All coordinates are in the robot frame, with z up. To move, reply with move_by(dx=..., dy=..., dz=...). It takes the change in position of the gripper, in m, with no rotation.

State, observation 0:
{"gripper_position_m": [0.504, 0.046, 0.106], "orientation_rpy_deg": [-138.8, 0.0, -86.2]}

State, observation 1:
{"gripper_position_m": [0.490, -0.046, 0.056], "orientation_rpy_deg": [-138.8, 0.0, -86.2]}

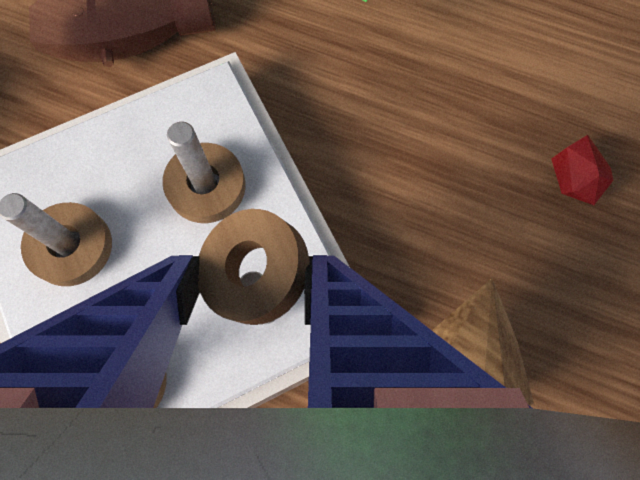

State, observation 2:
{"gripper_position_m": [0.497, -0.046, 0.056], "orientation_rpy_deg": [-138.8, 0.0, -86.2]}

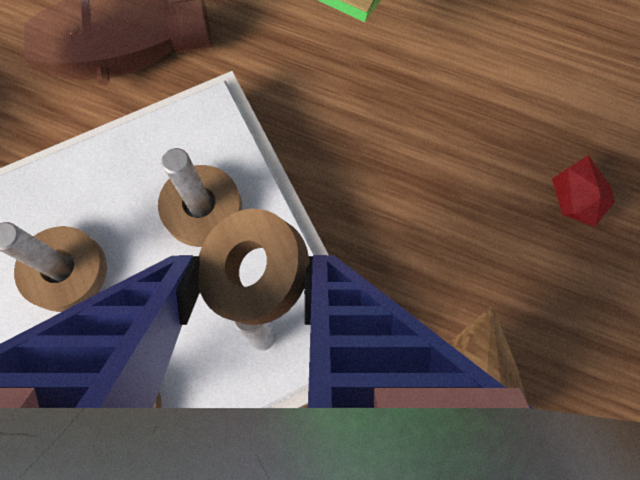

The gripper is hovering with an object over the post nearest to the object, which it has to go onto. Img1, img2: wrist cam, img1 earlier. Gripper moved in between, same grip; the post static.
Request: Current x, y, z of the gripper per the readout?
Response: [0.497, -0.046, 0.056]
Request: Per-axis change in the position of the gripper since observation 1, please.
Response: [0.007, 0.000, 0.000]
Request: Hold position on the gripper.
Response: move_by(dx=0.000, dy=0.000, dz=0.000)
